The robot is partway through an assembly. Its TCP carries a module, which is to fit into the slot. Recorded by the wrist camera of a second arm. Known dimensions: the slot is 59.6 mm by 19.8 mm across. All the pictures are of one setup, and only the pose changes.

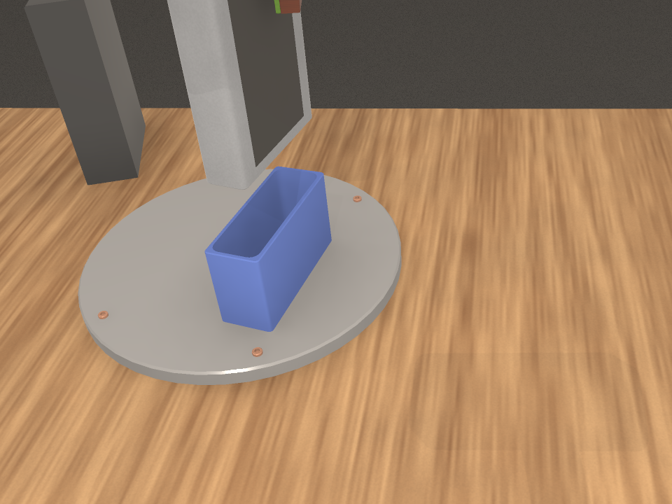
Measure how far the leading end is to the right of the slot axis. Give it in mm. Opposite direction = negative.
2.4
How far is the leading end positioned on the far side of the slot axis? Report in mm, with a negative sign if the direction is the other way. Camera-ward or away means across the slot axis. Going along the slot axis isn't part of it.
6.9

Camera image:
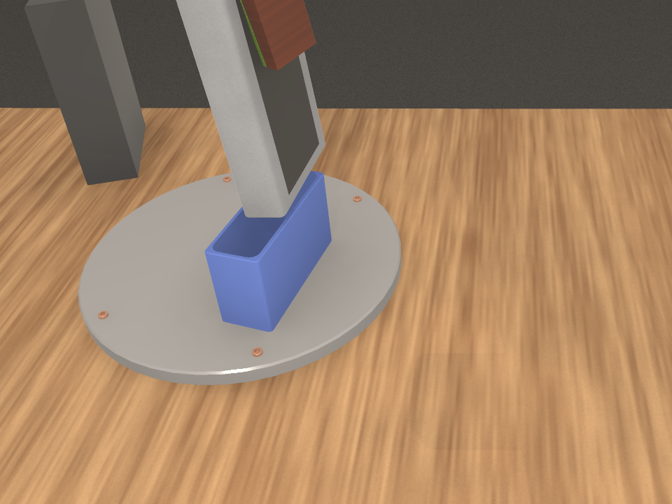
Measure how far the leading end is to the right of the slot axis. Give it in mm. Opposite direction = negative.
10.2
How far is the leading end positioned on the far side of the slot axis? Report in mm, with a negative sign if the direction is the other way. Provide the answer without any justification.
15.6
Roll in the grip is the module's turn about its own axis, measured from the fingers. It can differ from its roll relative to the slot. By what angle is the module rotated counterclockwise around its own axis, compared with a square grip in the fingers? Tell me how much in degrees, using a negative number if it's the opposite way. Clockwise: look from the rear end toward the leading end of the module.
30

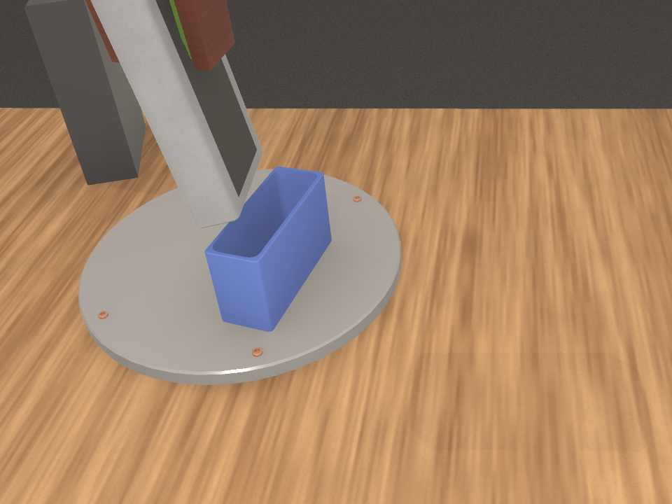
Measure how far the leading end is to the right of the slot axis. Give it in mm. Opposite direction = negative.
-11.9
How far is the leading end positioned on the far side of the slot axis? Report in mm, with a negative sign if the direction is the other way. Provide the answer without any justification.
8.4
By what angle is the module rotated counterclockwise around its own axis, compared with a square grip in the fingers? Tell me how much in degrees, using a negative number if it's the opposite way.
18

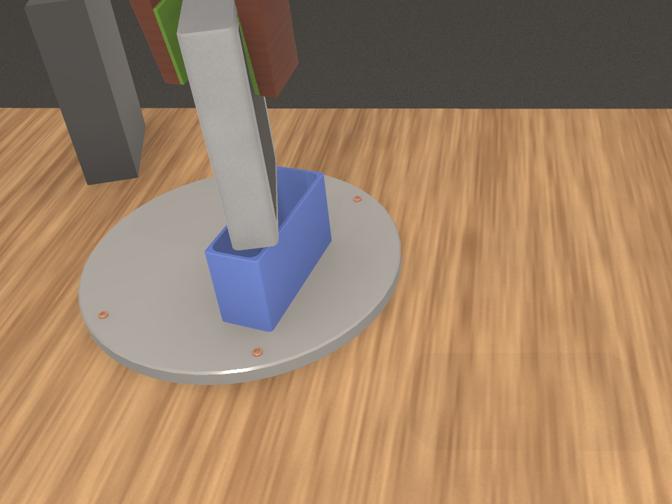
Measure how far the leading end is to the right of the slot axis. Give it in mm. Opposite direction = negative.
-3.8
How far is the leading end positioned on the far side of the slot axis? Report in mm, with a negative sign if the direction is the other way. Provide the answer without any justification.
3.2
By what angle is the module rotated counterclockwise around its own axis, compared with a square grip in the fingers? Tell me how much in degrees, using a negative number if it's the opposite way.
26

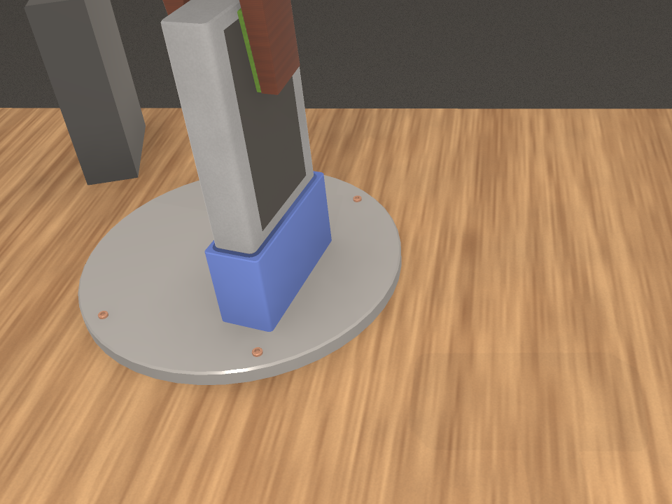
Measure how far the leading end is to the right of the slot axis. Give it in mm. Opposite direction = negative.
0.0
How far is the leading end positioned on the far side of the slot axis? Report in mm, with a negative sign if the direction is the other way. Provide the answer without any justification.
0.0
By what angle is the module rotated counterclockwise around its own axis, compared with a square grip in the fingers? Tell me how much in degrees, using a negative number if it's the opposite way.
0

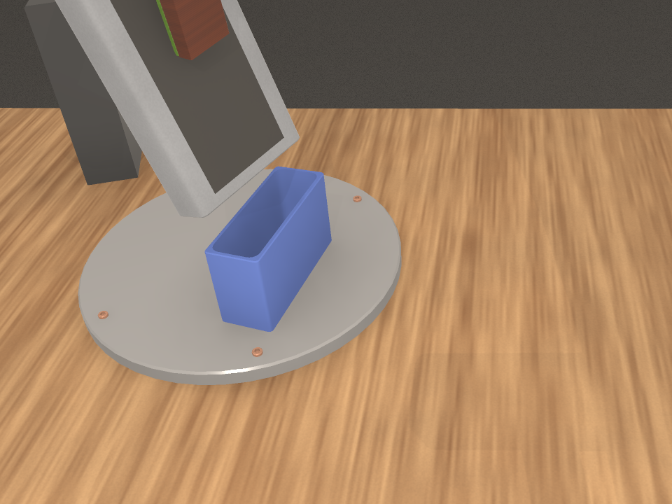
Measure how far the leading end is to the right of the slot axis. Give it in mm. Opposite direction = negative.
-7.2
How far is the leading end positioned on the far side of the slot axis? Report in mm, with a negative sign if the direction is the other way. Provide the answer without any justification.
3.5
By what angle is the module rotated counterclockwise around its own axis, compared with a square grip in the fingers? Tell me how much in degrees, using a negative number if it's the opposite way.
1

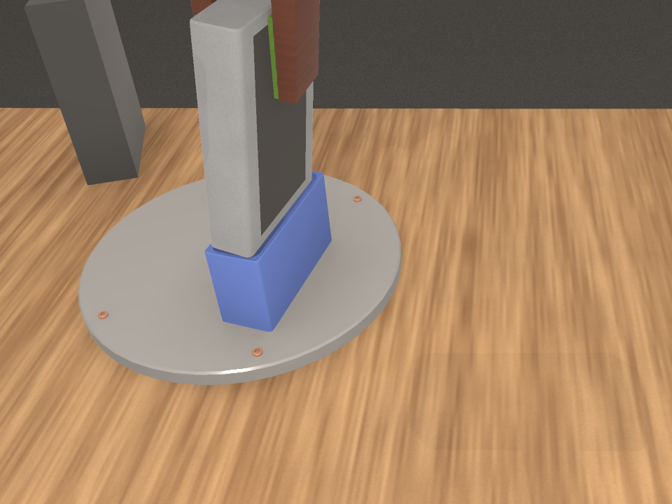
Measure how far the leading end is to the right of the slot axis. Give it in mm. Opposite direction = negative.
-1.3
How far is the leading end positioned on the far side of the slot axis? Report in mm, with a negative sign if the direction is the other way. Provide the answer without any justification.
-2.8
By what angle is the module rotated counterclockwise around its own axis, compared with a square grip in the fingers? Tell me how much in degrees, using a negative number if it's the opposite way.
0
